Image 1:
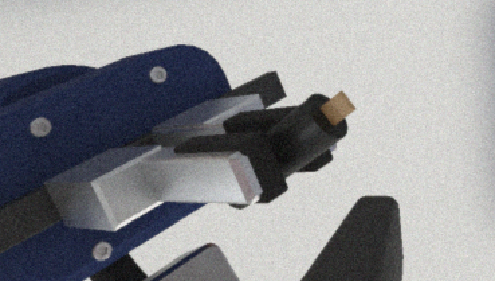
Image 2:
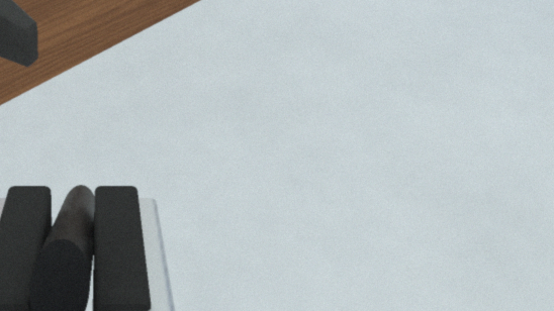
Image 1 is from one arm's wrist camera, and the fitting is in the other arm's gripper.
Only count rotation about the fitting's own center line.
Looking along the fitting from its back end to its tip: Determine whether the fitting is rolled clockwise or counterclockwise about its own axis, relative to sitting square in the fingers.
Clockwise
